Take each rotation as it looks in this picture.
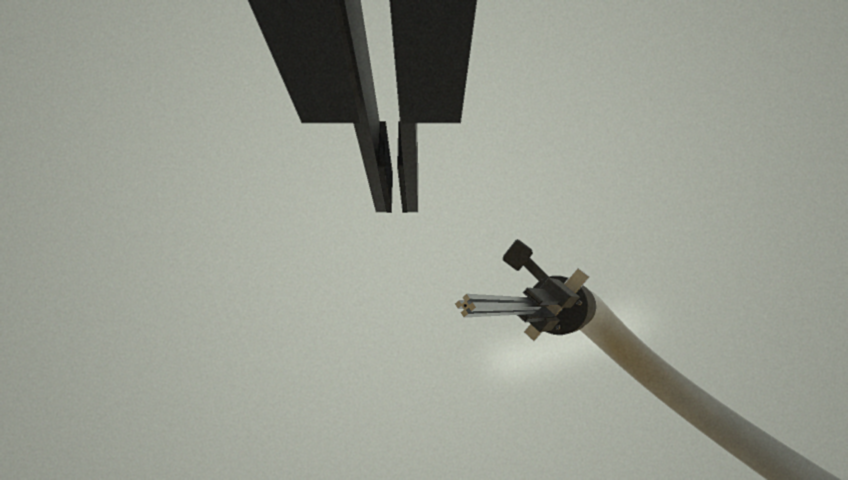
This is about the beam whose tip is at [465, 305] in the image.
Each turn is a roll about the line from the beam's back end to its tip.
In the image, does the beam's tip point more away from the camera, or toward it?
Toward
